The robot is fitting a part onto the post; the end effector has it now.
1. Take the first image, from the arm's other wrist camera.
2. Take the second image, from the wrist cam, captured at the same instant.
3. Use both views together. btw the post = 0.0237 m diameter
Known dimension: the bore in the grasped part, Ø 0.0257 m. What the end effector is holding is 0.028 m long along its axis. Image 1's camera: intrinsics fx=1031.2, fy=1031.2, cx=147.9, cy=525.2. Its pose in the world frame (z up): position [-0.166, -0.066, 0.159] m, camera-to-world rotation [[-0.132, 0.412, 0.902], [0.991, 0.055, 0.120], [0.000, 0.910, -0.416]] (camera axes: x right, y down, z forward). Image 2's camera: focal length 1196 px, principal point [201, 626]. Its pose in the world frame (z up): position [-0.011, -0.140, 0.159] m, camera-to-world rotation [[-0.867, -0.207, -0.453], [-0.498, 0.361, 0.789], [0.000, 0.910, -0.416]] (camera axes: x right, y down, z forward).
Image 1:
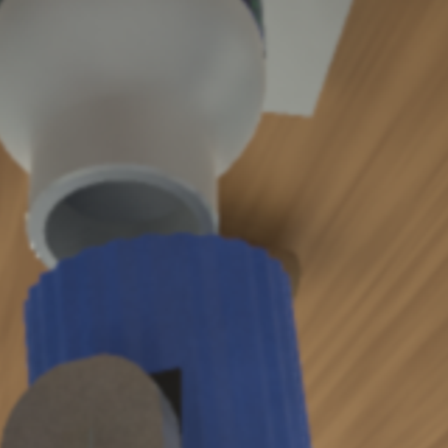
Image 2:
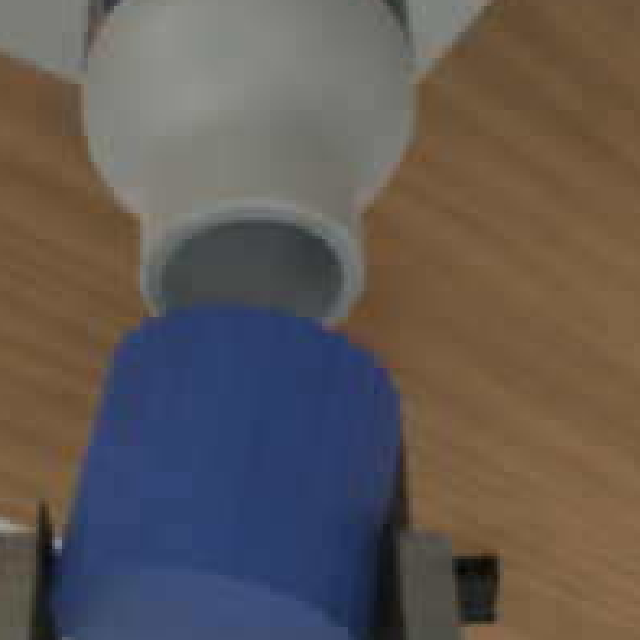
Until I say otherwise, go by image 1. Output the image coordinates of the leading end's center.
[156, 303]

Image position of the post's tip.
[122, 236]

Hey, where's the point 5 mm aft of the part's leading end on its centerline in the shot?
[160, 342]

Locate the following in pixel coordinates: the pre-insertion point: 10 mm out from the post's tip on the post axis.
[121, 302]

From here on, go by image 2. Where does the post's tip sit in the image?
[251, 285]

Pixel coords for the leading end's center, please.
[254, 400]

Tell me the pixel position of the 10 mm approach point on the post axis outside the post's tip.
[253, 361]

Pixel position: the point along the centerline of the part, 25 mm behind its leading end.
[209, 611]

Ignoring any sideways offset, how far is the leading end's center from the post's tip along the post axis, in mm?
11.5 mm

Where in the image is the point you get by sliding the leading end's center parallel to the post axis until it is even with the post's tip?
[252, 313]

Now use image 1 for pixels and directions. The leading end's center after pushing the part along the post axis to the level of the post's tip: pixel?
[156, 225]

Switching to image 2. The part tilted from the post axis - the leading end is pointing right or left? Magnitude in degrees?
right, 11°

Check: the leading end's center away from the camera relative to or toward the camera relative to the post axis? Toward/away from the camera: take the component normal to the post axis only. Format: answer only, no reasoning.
away

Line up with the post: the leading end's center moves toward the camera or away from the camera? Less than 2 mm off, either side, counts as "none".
toward
